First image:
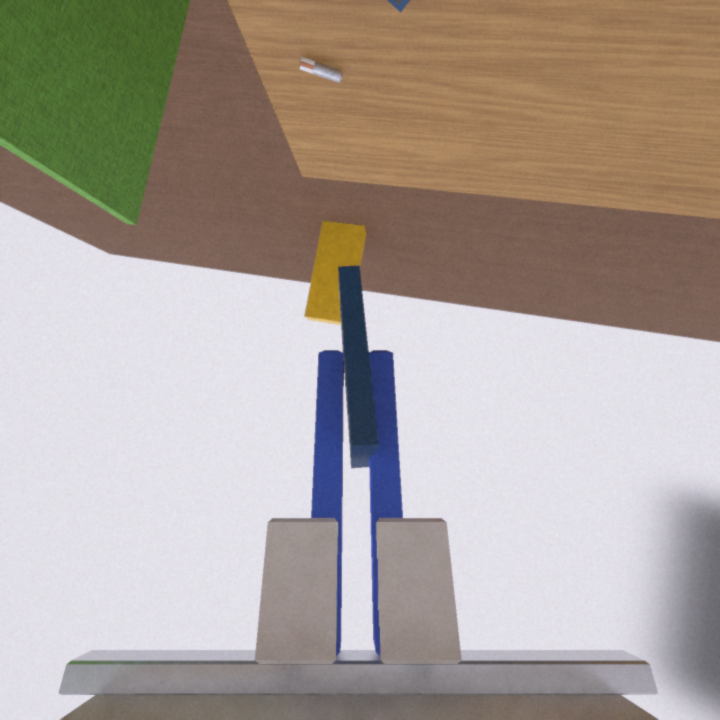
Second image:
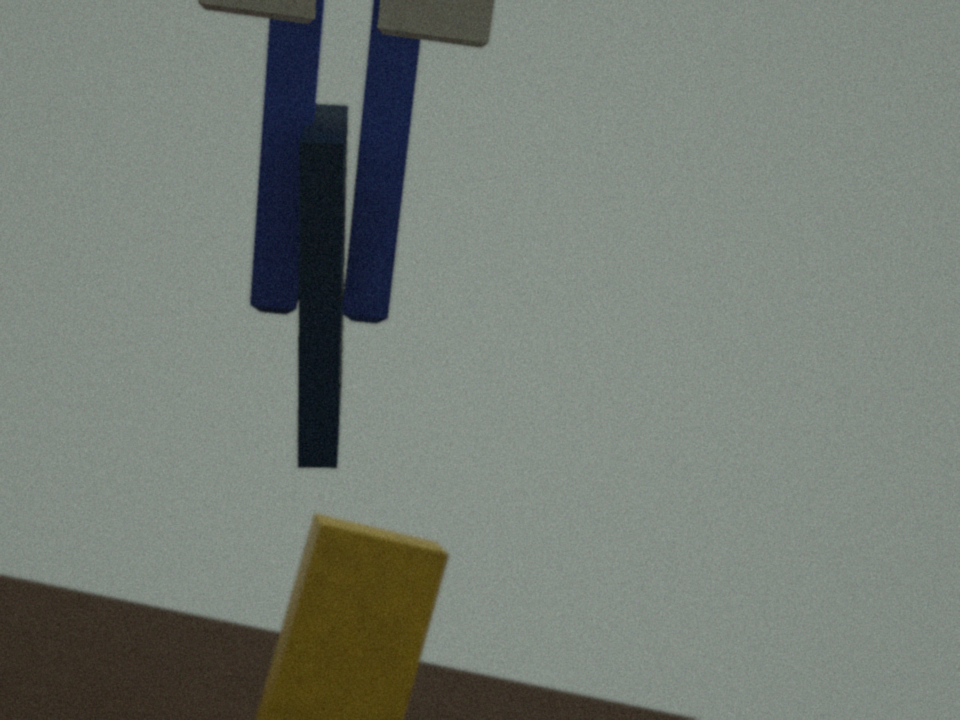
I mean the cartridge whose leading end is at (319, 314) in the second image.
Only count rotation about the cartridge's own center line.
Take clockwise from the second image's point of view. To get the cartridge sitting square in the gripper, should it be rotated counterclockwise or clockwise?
Clockwise

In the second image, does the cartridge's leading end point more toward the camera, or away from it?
Toward
